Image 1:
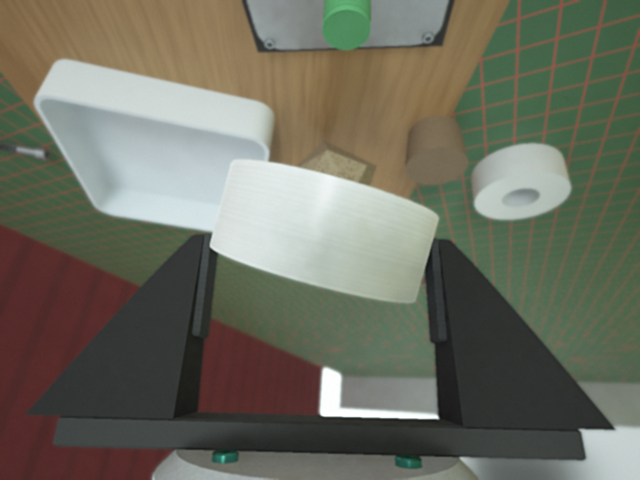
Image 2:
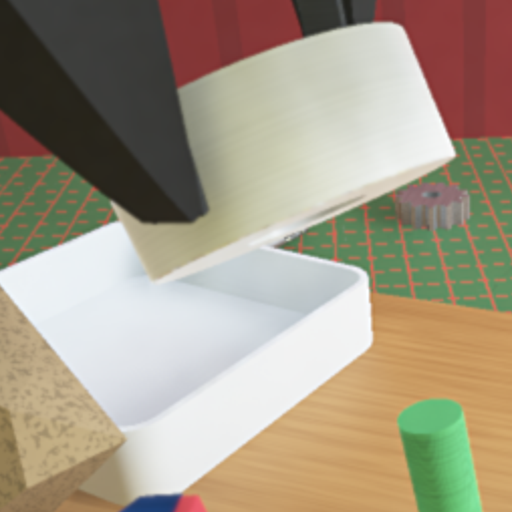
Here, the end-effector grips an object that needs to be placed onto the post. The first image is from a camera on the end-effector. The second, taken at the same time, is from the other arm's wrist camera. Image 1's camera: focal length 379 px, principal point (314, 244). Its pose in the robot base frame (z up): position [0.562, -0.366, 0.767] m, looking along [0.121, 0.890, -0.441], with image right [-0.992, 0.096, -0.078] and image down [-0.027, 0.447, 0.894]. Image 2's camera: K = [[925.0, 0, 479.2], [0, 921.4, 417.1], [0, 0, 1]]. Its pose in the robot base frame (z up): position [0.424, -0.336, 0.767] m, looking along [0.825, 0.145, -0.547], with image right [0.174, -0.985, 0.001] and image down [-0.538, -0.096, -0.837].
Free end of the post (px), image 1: (346, 31)
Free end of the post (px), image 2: (429, 415)
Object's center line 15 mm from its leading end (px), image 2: (268, 137)
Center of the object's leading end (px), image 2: (306, 220)
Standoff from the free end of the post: 39.2 mm
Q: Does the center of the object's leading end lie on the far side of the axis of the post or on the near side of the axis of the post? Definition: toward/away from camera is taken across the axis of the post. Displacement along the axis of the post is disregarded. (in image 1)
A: Far side
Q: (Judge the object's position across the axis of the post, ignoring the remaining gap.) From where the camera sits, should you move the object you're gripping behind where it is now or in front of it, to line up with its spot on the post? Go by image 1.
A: In front
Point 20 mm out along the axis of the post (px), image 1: (343, 94)
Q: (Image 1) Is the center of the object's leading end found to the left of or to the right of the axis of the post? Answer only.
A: Left
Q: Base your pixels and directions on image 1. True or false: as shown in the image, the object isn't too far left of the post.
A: False
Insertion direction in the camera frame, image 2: [0.15, 0.84, 0.52]
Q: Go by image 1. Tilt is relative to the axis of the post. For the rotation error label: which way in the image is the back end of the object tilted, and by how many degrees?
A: Left, 12°
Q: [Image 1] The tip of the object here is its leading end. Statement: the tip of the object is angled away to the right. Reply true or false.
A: true
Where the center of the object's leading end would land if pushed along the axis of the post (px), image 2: (356, 412)
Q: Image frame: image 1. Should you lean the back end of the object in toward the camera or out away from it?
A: toward
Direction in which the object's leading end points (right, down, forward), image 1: [0.26, -0.96, -0.03]
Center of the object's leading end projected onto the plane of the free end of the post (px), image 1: (340, 73)
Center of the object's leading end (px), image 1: (334, 192)
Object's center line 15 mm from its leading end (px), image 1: (319, 245)
